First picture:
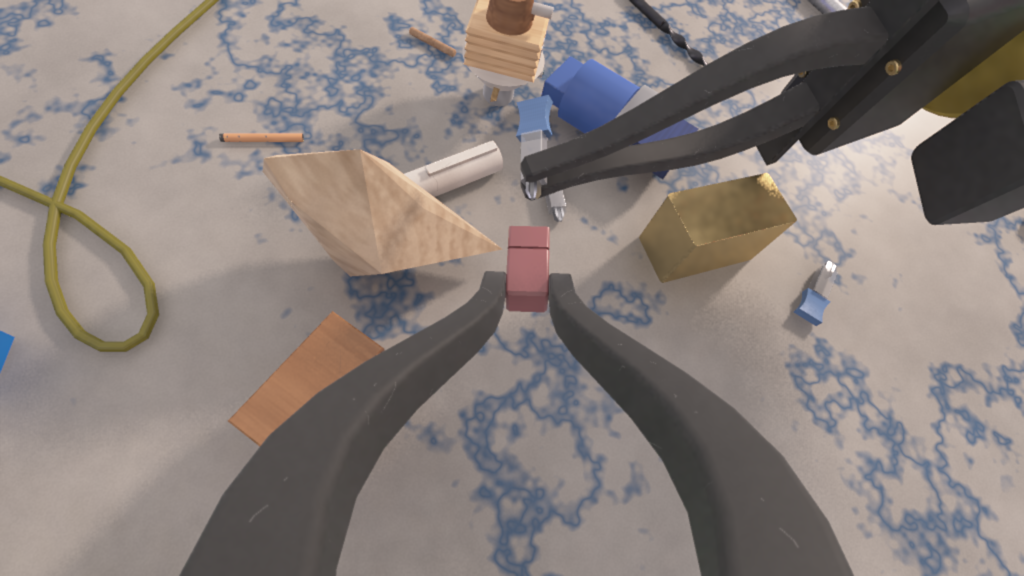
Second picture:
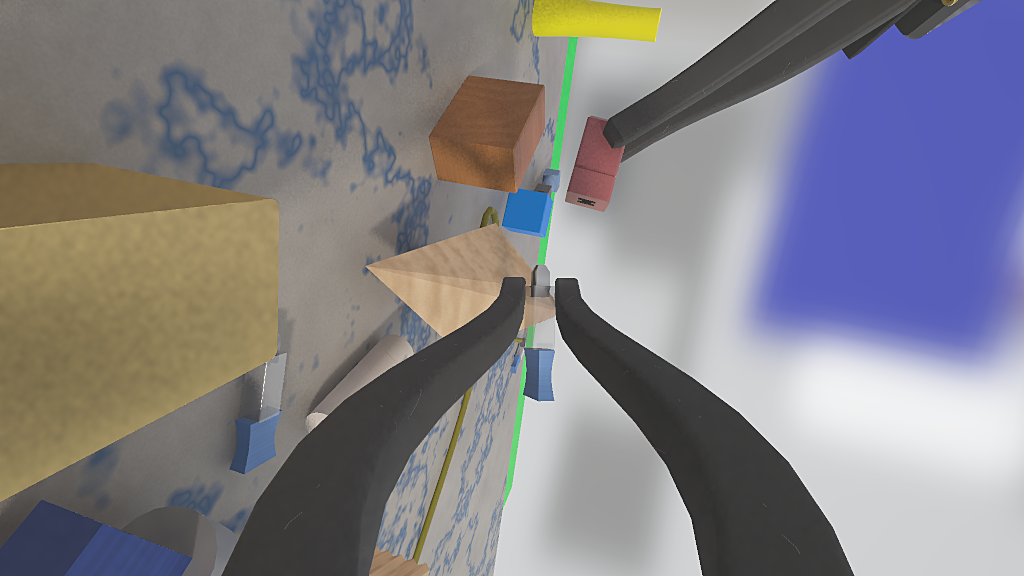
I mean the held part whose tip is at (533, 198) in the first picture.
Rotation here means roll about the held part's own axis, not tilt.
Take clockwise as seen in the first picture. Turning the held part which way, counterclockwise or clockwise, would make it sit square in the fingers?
Clockwise
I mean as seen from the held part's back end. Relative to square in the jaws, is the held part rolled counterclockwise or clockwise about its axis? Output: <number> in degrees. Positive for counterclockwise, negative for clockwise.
-22
